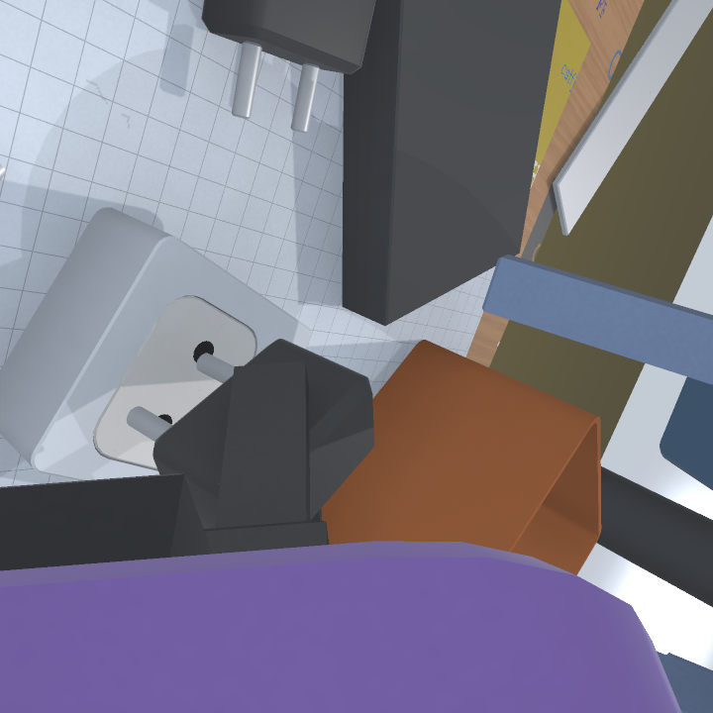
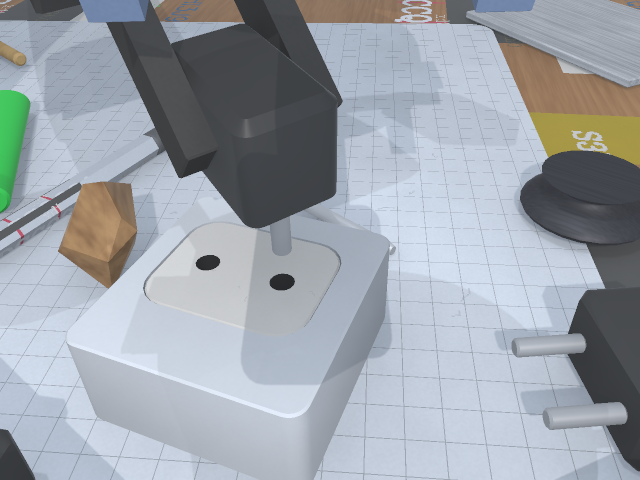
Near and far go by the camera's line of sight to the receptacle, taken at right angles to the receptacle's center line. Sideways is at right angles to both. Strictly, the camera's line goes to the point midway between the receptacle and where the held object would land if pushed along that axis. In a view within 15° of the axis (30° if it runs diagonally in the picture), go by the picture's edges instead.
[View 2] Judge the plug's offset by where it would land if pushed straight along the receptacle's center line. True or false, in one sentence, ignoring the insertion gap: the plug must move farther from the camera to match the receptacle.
False, it must not move farther from the camera.

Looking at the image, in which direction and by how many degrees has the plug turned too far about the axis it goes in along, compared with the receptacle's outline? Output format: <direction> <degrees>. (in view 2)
clockwise 36

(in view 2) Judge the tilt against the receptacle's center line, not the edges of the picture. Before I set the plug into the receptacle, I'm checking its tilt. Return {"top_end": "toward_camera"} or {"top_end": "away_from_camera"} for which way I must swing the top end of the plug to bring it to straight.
{"top_end": "away_from_camera"}

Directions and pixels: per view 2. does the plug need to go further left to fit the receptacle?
yes

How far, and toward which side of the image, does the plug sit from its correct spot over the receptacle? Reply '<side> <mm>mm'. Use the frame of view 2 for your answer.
right 5.2mm
